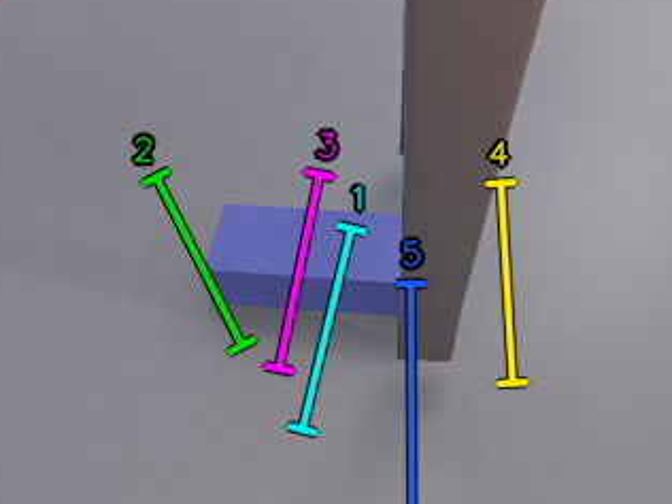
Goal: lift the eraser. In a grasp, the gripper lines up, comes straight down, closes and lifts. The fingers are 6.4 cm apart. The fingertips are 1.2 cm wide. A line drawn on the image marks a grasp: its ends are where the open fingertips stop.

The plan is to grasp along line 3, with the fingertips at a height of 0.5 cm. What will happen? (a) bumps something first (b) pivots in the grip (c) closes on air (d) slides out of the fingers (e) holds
e
